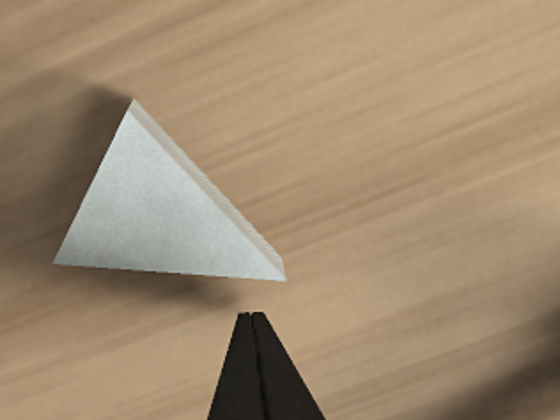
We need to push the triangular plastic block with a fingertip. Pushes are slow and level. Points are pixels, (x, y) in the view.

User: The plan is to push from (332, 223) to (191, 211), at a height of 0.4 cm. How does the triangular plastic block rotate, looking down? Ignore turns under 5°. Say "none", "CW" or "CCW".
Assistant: CW
